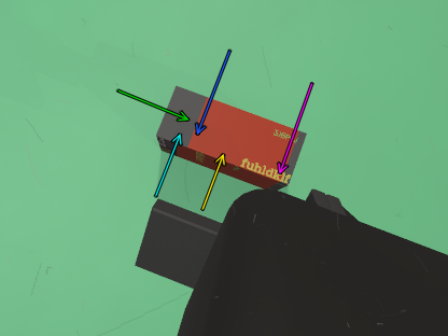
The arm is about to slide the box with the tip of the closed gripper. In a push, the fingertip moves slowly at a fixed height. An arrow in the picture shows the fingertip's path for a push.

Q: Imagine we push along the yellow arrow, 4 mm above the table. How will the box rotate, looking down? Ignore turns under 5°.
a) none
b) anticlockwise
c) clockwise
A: a
